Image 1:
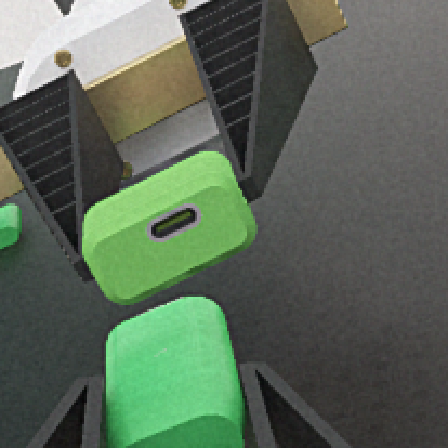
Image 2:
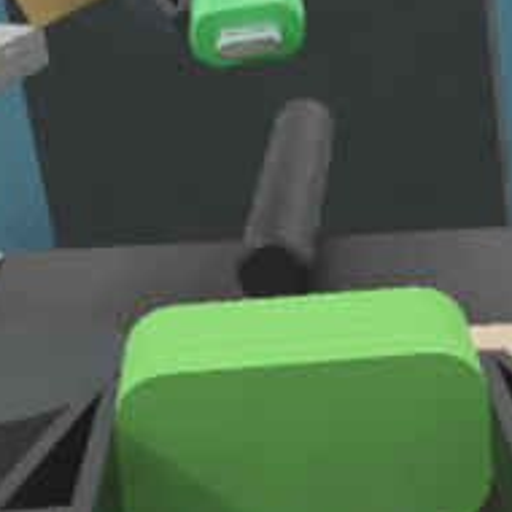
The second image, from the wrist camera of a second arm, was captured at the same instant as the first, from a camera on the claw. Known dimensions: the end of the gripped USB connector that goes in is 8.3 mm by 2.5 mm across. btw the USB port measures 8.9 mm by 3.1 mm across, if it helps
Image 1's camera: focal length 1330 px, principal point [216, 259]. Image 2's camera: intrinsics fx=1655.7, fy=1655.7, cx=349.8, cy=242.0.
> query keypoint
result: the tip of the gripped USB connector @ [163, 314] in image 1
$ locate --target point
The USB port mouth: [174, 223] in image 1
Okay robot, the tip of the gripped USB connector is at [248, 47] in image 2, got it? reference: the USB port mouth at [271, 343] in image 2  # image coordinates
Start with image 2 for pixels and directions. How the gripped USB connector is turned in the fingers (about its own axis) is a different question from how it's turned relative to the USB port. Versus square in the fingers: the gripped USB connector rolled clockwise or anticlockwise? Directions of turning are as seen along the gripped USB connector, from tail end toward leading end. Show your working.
Across its leading end, its midline runs from [216, 51] to [280, 42]
Square in the fingers, that would run from [219, 61] to [277, 32]
So it's rolled about 18° anticlockwise
Answer: Anticlockwise

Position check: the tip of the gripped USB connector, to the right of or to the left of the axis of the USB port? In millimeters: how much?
Left, 1.4 mm

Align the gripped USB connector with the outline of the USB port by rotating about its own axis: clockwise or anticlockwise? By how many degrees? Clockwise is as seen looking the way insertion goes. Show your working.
Across its leading end, its midline runs from [216, 51] to [280, 42]
Matched to the USB port, that would run from [216, 49] to [280, 44]
So it's rolled about 4° clockwise
Answer: Anticlockwise, 4°

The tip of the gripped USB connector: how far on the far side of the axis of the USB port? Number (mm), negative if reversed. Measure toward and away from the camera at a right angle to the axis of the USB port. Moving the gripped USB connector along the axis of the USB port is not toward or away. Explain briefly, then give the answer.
Image 2: leading end at [248, 47], USB port at [271, 343]
Image 1: leading end at [163, 314], USB port at [174, 223]
Let g be the gap along the axis, d the offset away from image 2's camera, and s the offset to the right in image 2
s ≈ -1.4 mm
In image 2 it looks 37.5 mm out along the axis: 0.4 g - 0.91 d - 0.01 s = 37.5
In image 1 it looks 11.3 mm out along the axis: 0.32 g + 0.88 d + 0.36 s = 11.3
Solving: g = 68.0 mm, d = -11.3 mm
Answer: -11.3

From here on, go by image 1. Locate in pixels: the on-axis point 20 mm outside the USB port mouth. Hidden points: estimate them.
[179, 261]

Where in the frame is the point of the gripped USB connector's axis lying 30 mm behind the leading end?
[175, 420]

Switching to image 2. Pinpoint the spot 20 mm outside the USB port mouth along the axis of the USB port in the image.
[267, 263]

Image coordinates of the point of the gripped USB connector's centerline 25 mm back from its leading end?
[246, 5]

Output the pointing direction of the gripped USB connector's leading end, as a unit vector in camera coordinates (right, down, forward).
[0.07, 0.35, -0.94]

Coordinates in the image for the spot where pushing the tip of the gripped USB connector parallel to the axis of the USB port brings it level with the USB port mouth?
[251, 230]

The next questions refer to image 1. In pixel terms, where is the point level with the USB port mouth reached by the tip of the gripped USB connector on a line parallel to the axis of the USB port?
[150, 168]
